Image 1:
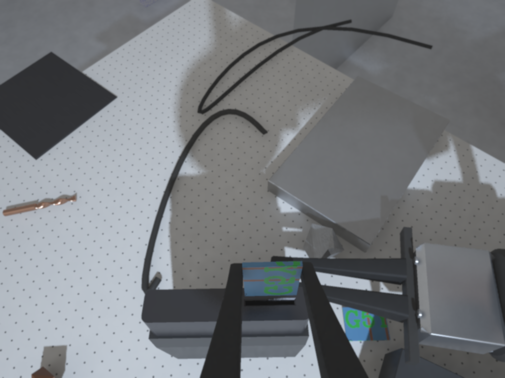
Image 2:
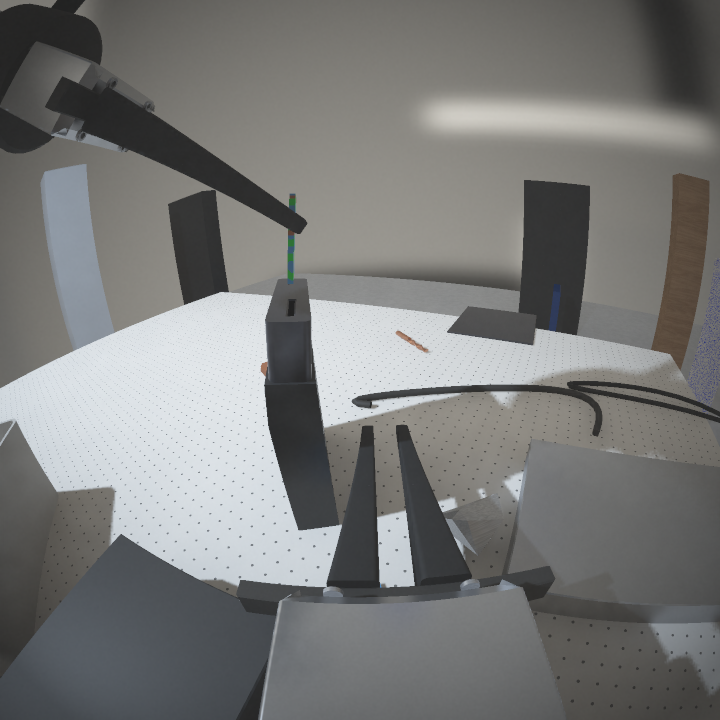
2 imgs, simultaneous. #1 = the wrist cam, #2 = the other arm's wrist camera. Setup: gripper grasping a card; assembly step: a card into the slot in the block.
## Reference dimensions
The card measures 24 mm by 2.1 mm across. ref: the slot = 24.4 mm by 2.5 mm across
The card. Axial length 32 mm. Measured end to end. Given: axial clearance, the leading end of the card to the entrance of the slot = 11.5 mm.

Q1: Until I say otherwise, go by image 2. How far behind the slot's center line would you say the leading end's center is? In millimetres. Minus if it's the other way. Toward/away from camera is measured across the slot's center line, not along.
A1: 0
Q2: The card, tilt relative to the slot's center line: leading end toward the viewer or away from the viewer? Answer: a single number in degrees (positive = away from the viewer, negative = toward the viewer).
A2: 0
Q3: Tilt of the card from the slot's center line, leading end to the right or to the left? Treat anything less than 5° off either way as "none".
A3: none
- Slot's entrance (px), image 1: [269, 302]
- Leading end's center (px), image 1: [270, 293]
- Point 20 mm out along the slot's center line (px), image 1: [270, 286]
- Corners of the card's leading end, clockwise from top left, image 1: [244, 291], [296, 290], [296, 295], [244, 296]
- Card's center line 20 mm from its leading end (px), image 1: [271, 276]
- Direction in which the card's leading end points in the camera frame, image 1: [0.02, 0.60, 0.80]
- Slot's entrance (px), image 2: [291, 306]
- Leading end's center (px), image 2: [291, 278]
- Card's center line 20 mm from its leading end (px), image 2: [292, 226]
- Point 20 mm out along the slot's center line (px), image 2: [291, 256]
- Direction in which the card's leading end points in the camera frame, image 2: [-0.06, 0.92, 0.40]
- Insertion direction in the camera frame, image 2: [-0.06, 0.91, 0.40]
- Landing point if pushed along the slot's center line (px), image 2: [291, 306]
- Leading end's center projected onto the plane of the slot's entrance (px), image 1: [269, 302]
